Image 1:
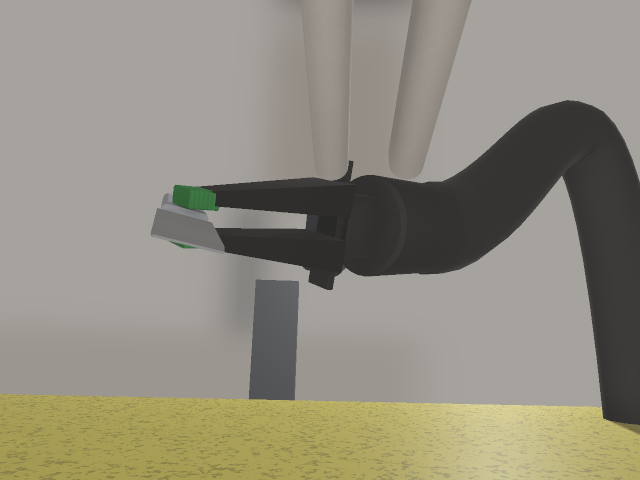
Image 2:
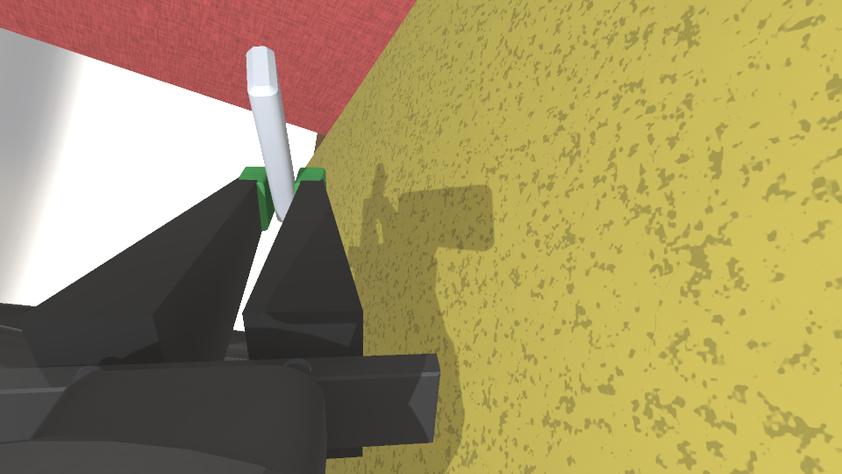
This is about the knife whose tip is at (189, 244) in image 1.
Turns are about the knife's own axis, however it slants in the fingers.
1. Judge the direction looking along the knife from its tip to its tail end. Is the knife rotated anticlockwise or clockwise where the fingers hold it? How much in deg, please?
Clockwise, 8.9°

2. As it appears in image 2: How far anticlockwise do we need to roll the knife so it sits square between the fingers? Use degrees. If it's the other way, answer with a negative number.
-8.9

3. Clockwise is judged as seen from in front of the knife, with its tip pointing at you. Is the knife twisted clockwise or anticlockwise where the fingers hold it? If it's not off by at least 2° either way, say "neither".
Clockwise

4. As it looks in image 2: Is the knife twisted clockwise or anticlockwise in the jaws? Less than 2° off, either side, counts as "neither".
Anticlockwise
